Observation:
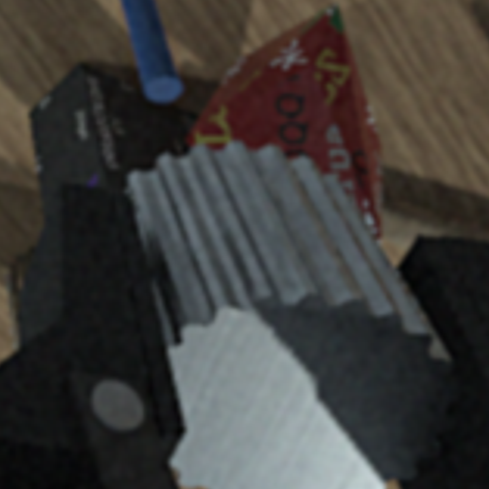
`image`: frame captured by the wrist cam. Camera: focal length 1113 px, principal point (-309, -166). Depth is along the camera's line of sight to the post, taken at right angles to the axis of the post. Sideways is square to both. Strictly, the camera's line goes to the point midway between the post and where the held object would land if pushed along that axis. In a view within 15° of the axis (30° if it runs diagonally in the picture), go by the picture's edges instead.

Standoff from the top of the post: 3.0 cm
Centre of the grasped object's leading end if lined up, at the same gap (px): (213, 263)
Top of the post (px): (163, 89)
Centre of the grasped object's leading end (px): (223, 245)
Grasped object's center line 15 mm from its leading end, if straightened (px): (258, 359)
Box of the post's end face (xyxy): [145, 77, 181, 101]
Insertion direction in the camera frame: [0.13, -0.55, 0.82]
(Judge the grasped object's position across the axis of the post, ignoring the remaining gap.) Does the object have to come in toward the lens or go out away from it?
out
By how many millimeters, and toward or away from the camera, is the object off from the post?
3 mm toward the camera.
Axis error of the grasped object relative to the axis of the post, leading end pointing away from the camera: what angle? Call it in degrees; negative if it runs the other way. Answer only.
10
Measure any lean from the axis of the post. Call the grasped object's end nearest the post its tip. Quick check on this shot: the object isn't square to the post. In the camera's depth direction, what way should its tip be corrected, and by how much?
Toward the camera, 10°
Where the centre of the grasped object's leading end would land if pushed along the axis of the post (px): (171, 72)
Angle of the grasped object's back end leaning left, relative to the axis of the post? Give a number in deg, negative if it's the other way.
-5
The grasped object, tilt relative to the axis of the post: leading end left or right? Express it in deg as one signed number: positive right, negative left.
-5
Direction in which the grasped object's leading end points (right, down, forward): [0.13, -0.39, 0.91]
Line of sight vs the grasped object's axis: 45°
